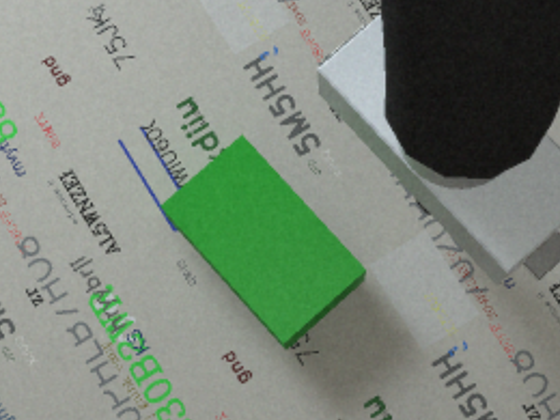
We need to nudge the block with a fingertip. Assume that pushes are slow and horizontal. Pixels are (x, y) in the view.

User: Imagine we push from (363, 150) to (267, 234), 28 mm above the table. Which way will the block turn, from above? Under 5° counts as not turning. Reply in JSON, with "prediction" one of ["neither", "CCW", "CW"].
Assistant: {"prediction": "neither"}
